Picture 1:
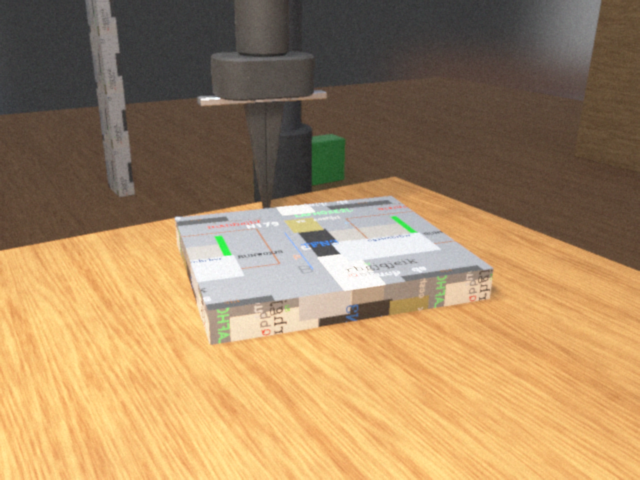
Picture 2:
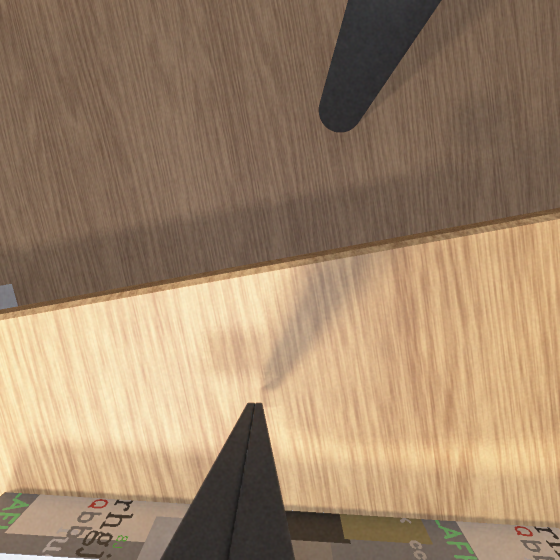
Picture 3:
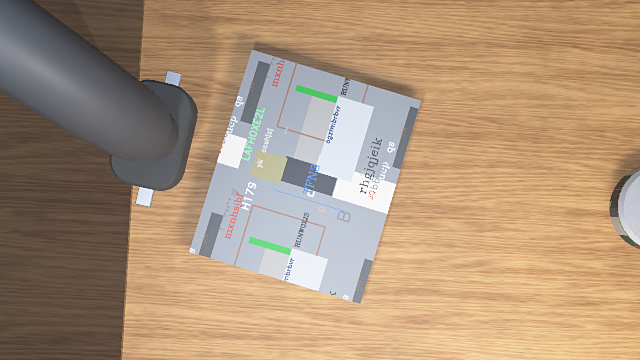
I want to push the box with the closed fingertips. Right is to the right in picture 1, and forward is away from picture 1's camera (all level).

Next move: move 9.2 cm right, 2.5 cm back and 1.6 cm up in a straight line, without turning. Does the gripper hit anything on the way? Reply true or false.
true
